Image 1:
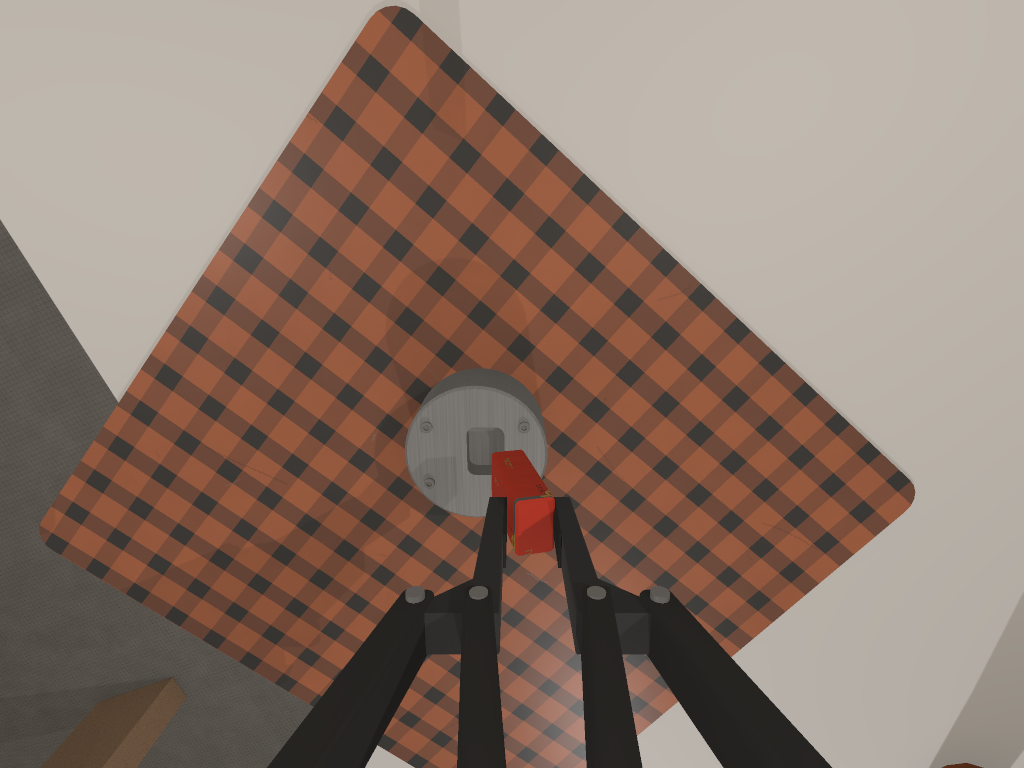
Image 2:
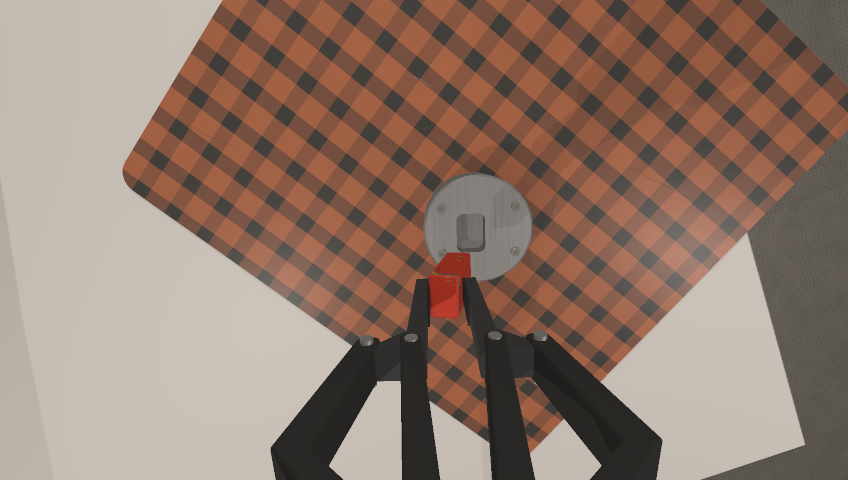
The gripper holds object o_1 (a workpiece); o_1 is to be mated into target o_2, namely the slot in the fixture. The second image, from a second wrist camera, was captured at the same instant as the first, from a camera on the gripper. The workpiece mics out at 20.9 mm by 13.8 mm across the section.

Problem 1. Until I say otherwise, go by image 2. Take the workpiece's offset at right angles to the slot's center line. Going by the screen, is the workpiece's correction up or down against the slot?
The correction is up on the screen.

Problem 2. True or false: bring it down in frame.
False

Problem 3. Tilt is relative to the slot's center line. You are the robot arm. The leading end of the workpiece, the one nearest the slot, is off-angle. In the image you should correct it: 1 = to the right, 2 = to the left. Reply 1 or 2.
2

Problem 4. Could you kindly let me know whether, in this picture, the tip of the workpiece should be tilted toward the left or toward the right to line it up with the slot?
The tip should be tilted toward the left.

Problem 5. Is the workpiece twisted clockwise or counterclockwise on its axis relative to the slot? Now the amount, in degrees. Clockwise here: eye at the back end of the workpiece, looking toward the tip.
0.0 degrees
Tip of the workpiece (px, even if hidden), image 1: (507, 473)
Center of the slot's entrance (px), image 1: (485, 451)
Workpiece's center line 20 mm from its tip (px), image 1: (519, 496)
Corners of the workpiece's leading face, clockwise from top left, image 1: (492, 453), (521, 450), (521, 492), (493, 496)
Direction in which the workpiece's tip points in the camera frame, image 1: [-0.23, -0.27, 0.93]
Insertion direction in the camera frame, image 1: [0.00, -0.29, 0.96]
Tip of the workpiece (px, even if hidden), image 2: (458, 270)
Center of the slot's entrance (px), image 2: (470, 233)
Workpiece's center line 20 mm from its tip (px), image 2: (452, 281)
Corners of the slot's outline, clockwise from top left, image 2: (456, 214), (485, 213), (485, 251), (457, 252)
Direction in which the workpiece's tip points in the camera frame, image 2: [0.25, -0.22, 0.94]
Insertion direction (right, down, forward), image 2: [0.02, -0.21, 0.98]
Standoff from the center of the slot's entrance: 47.9 mm
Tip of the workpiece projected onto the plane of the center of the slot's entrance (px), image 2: (453, 250)
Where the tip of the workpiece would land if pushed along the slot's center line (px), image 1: (508, 430)

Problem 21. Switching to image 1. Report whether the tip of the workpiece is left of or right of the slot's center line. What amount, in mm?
10.8 mm right

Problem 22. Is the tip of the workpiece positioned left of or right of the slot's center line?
Right

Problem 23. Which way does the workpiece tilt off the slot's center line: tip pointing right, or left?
Left

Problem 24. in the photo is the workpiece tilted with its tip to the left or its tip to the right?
left
